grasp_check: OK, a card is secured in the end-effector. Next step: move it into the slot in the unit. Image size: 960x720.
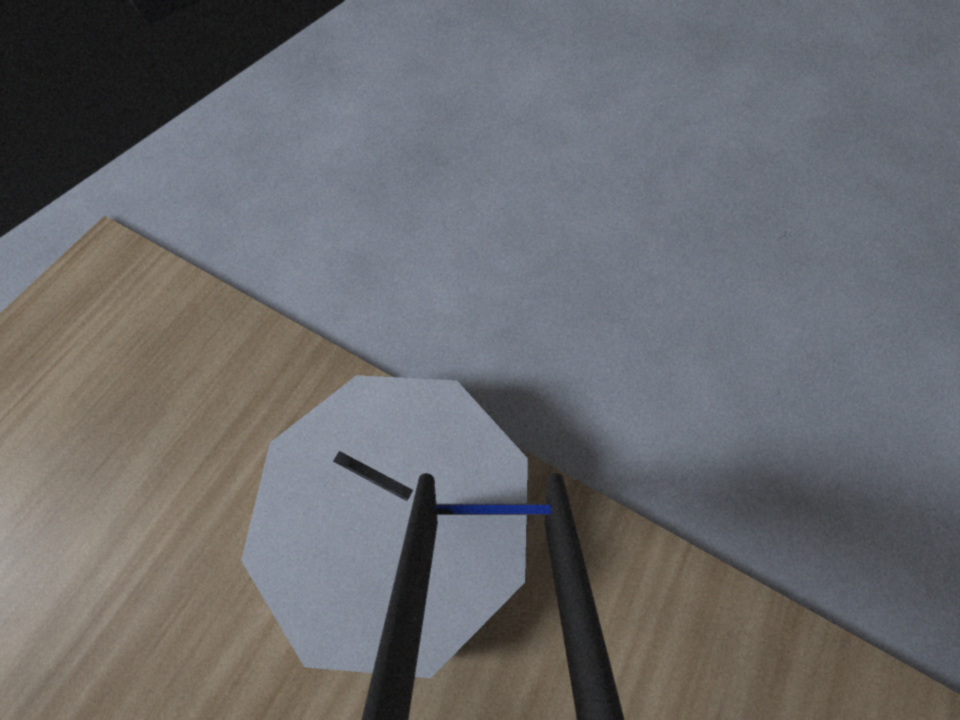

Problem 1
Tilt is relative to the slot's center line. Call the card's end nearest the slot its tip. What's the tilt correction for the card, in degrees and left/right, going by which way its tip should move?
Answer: 5° right

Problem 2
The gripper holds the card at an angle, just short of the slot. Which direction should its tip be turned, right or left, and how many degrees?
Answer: Right, 5 degrees

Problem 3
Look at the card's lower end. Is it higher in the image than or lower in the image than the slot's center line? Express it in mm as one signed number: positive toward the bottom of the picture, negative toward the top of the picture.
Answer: 8.7
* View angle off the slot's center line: 17°
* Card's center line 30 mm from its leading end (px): (492, 509)
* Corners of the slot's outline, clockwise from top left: (339, 450), (413, 489), (407, 501), (332, 461)
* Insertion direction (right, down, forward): [0.03, 0.35, 0.93]

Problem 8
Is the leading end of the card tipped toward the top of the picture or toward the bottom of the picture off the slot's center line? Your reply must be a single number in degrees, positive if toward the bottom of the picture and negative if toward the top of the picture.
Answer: -2
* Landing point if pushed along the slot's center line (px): (483, 507)
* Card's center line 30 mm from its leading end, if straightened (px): (480, 504)
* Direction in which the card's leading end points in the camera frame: [-0.05, 0.33, 0.94]
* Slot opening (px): (372, 475)

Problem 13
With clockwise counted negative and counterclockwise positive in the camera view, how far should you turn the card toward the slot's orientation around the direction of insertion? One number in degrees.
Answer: -26°

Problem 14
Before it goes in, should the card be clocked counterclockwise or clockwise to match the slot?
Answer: clockwise
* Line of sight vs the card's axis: 4°
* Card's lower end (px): (483, 507)
